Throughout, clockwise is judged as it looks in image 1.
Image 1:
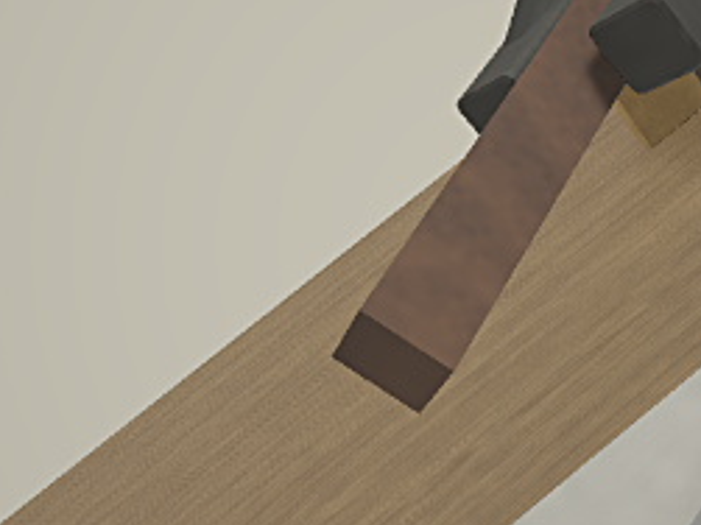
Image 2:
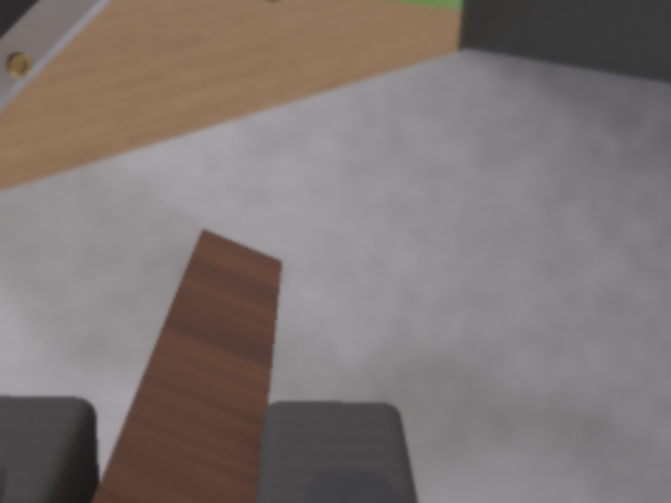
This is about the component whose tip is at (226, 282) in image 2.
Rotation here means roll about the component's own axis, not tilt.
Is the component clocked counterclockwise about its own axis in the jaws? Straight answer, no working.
Yes
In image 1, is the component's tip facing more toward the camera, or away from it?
Toward
